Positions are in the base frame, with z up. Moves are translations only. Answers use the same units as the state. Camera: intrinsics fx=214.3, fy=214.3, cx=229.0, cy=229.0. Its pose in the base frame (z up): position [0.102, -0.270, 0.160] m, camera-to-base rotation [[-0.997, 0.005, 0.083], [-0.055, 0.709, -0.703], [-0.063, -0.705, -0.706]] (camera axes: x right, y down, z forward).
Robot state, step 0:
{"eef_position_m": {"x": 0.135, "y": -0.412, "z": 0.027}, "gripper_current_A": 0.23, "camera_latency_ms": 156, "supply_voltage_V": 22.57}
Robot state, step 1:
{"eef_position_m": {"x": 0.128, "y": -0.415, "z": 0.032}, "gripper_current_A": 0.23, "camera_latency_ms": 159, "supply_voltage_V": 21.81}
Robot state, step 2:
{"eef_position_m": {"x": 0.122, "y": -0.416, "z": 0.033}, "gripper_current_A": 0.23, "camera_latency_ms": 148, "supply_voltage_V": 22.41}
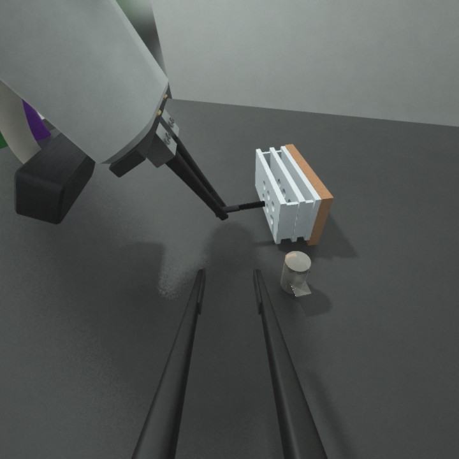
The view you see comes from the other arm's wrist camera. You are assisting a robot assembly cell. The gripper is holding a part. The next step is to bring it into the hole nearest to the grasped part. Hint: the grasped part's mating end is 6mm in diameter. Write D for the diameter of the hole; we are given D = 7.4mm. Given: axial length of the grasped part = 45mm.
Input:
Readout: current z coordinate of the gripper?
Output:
0.033 m
